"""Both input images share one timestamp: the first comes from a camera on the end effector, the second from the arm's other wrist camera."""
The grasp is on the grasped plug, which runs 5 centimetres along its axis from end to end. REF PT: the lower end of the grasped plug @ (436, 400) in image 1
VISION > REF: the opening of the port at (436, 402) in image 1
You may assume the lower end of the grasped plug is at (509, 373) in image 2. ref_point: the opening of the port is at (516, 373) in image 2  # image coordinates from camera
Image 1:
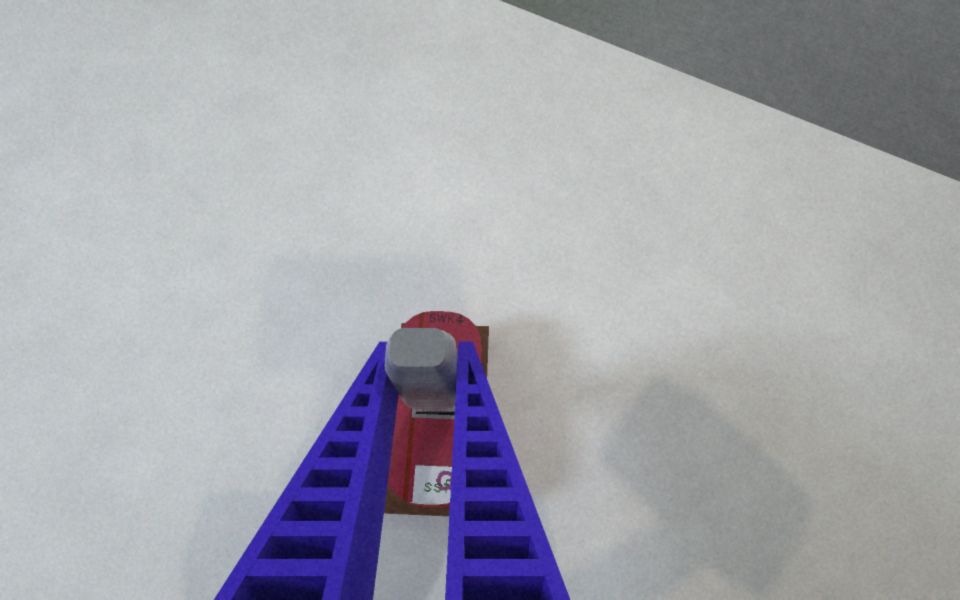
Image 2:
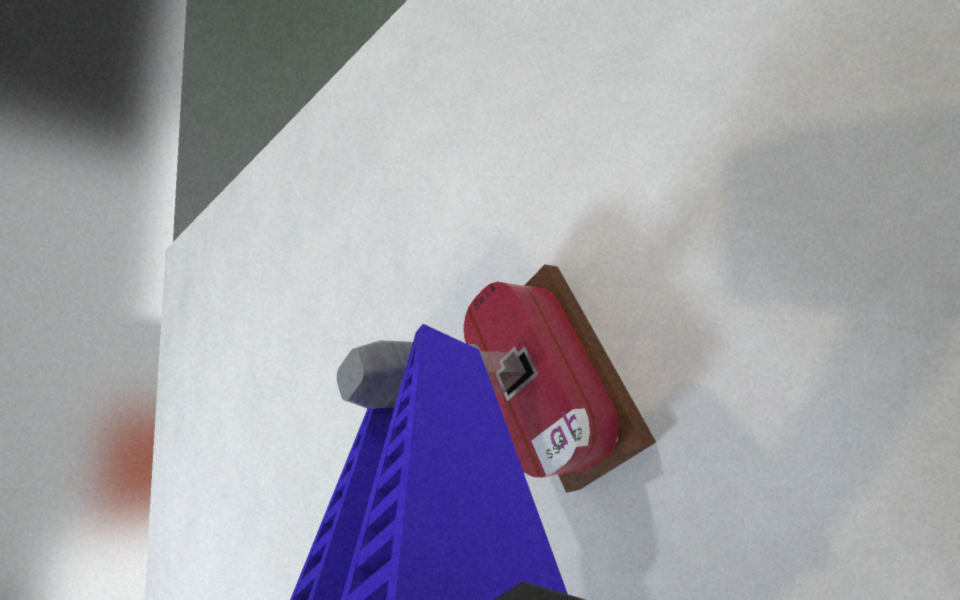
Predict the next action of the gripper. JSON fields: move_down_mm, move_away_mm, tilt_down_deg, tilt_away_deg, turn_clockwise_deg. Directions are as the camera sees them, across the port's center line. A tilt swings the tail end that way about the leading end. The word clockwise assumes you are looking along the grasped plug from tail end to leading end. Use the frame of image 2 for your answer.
{"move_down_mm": 0.0, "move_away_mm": 0.0, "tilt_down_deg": 0, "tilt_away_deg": 0, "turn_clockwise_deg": 2}
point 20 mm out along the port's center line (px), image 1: (431, 385)
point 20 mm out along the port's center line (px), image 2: (462, 374)
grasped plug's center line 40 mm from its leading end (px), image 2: (387, 374)
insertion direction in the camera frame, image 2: [0.75, 0.09, 0.66]
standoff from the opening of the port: 3 mm
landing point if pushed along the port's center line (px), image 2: (516, 373)
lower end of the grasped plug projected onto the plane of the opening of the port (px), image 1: (436, 402)
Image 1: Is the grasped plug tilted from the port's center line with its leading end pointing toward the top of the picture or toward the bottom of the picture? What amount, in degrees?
down, 0.1°
